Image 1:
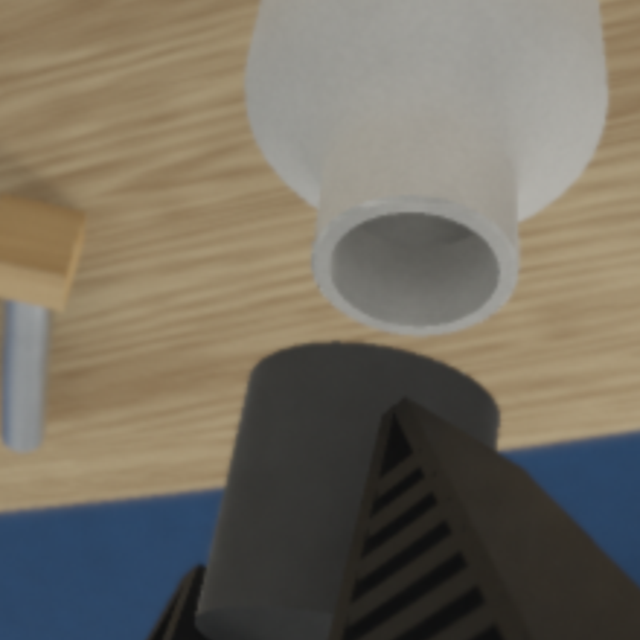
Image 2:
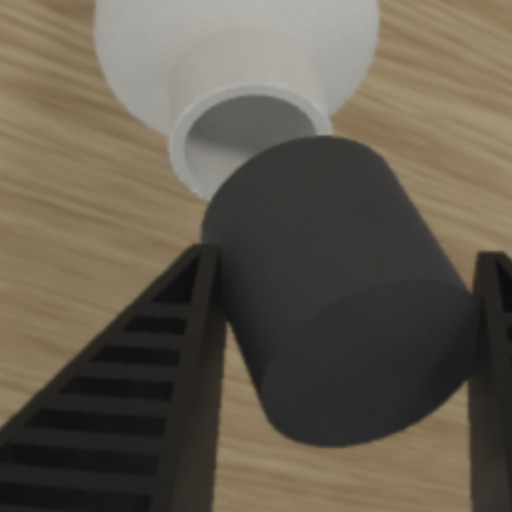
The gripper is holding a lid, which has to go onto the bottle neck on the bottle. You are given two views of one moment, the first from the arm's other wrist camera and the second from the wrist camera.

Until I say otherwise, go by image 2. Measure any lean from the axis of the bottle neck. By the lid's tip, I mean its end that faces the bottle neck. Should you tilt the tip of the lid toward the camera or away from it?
toward
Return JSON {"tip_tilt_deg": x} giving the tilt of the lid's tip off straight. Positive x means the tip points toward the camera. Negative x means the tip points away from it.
{"tip_tilt_deg": -2}
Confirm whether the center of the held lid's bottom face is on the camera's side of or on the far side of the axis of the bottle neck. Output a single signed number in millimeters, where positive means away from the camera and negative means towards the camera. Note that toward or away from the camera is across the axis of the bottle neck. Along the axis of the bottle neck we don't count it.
0.4
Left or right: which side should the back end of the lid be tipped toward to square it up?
Left
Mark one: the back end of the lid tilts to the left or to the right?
right
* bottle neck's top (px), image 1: (414, 272)
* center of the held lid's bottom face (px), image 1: (374, 401)
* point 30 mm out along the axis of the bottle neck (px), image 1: (396, 516)
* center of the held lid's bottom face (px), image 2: (300, 220)
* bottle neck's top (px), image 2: (251, 148)
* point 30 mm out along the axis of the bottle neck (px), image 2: (273, 318)
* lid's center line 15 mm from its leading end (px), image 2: (341, 301)
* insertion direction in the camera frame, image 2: [-0.15, -0.58, 0.80]
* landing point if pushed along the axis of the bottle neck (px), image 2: (288, 145)
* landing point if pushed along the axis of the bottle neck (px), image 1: (383, 294)
